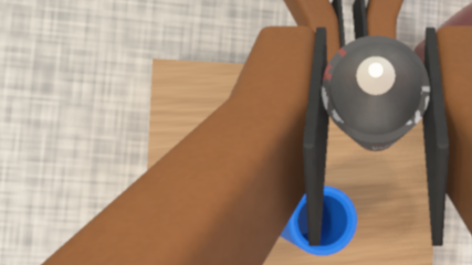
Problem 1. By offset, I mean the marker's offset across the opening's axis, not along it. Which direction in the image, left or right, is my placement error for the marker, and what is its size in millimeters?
Right, 9.2 mm
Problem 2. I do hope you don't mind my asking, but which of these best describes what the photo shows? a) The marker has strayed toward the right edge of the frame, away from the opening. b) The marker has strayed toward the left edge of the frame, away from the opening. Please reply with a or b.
a
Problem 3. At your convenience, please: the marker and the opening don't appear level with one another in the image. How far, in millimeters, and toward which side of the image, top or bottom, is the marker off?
Toward the top, 25.7 mm
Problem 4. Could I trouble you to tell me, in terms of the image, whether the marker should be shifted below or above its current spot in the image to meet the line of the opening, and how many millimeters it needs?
Below, 25.7 mm
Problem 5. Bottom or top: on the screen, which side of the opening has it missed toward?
top
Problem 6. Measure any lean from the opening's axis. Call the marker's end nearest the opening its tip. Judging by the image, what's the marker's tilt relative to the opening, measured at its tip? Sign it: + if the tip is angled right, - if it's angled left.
14°
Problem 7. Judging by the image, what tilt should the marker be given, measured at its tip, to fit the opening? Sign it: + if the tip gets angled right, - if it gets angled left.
-14°
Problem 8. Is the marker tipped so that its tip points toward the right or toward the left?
Its tip points toward the right.
